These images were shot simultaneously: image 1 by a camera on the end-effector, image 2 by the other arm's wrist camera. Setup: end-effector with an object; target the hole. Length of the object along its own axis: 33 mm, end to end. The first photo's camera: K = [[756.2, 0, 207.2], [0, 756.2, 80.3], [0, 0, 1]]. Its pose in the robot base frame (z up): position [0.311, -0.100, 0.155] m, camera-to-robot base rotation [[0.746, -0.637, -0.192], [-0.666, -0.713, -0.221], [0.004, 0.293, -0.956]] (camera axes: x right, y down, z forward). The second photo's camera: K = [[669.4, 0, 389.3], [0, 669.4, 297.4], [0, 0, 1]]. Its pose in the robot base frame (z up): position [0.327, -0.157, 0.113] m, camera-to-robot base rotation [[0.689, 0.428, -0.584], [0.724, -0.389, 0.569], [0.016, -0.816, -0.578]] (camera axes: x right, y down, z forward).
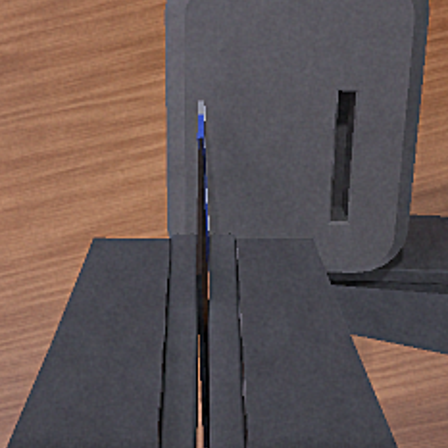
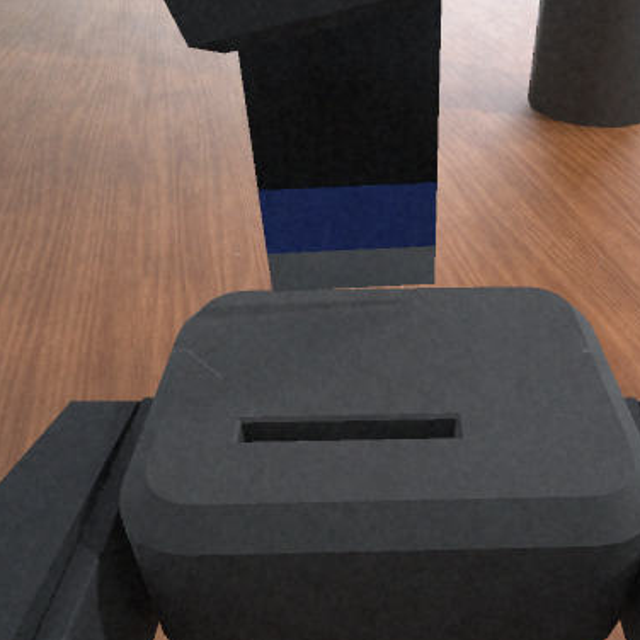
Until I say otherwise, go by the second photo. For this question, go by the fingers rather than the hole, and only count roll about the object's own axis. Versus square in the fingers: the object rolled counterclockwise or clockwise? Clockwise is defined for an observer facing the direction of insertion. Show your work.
Across its leading end, its midline runs from (272, 290) to (434, 281)
Square in the fingers, that would run from (273, 288) to (434, 283)
So it's rolled about 2° counterclockwise
Answer: Counterclockwise
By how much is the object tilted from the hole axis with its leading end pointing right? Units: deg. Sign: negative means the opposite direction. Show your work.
Leading end at (353, 285)
20 mm back along its center line: (340, 61)
If it were straight, that would be at (345, 61)
The difference has a component of 5.0 px left
At about 13.63 px/mm, that's 5.0 / 13.63 = 0.4 mm
Its tail end leans asin(0.4 / 20) = 1° that way, so its leading end points right
Answer: 1
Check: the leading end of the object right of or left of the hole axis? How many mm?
Right, 0.9 mm
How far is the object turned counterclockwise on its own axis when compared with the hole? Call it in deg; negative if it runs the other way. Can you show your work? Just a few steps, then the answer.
Across its leading end, its midline runs from (272, 290) to (434, 281)
Matched to the hole, that would run from (273, 288) to (434, 283)
So it's rolled about 2° counterclockwise
Answer: 2
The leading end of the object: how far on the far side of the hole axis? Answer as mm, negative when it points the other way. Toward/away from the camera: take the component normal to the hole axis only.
15.7
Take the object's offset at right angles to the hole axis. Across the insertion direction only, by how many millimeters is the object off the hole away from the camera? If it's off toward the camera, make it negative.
+15.7 mm
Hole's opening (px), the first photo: (343, 158)
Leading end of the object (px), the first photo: (203, 163)
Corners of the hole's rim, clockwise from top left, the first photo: (339, 91), (356, 91), (347, 222), (330, 222)
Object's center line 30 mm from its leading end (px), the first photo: (202, 339)
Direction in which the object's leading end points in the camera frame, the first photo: [0.00, -0.32, 0.95]
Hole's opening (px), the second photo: (348, 427)
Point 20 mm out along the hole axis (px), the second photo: (335, 175)
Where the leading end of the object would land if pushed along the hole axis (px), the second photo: (354, 301)
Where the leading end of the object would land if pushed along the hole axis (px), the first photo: (203, 156)
